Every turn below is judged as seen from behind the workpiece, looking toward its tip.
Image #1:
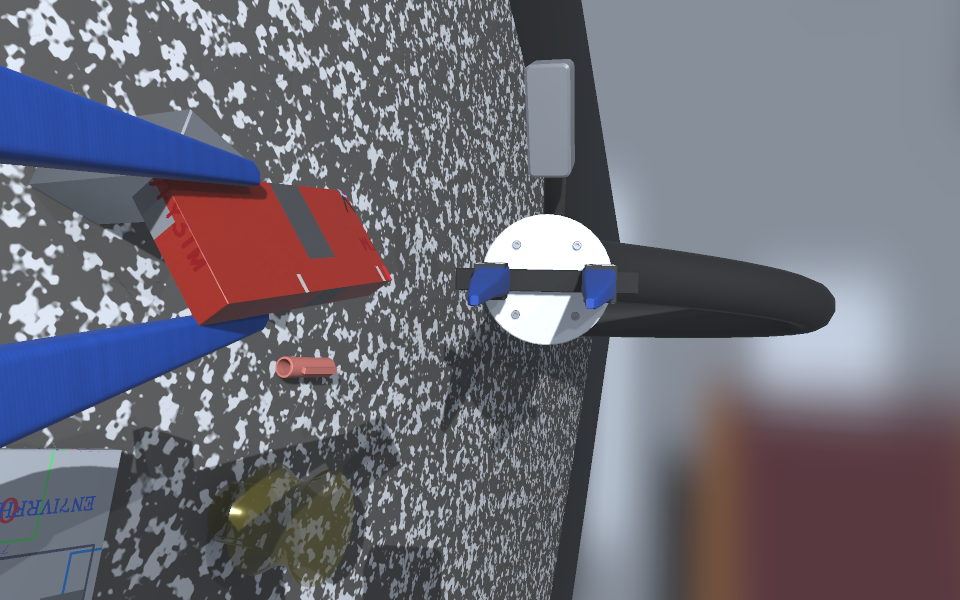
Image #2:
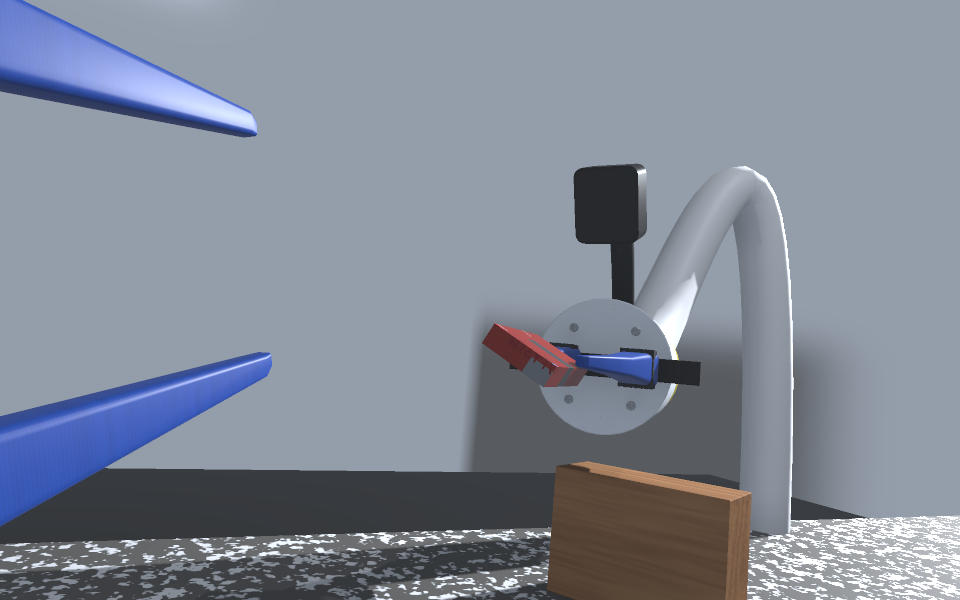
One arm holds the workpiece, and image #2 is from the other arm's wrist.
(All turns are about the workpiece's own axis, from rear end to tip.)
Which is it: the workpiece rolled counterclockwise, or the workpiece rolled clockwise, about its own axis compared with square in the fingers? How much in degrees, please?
29.5 deg counterclockwise
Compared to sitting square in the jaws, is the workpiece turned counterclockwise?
yes
